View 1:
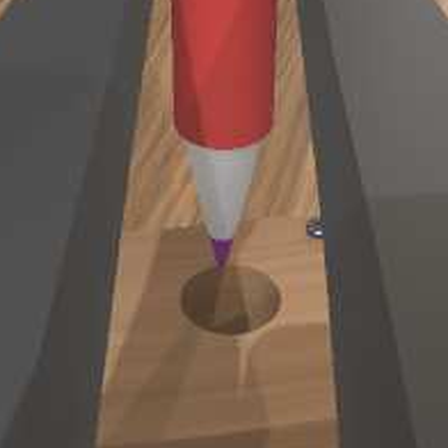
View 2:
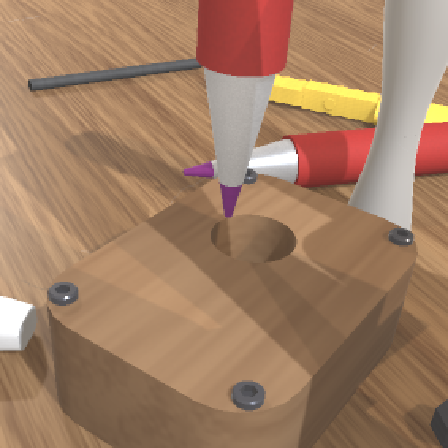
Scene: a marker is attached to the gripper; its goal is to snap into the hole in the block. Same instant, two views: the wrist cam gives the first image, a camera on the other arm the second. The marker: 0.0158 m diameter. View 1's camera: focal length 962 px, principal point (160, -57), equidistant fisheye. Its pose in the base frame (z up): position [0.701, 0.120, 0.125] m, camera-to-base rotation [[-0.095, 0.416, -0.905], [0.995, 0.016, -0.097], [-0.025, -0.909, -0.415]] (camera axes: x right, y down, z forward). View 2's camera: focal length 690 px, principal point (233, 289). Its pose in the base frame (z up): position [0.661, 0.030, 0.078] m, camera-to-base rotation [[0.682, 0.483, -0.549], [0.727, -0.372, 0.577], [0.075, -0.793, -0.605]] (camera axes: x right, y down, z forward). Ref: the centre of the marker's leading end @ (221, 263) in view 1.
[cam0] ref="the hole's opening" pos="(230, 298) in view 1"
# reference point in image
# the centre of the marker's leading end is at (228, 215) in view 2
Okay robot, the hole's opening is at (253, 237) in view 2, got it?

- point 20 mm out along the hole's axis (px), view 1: (232, 214)
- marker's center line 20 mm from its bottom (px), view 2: (235, 123)
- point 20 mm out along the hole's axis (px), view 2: (263, 147)
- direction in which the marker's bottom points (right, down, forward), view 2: [-0.08, 0.79, 0.60]
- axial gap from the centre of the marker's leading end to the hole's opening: 3 mm
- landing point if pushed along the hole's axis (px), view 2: (227, 228)
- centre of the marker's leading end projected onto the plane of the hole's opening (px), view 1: (221, 275)
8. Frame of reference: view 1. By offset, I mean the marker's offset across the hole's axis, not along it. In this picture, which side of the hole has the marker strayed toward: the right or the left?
It has strayed toward the left.
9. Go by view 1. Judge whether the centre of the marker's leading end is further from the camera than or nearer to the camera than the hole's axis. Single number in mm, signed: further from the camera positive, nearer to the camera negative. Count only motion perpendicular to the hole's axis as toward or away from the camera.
6
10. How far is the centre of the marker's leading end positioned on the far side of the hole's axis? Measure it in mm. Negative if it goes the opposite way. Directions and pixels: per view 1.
6
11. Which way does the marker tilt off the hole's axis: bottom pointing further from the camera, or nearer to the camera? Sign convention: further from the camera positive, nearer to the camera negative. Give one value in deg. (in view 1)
0
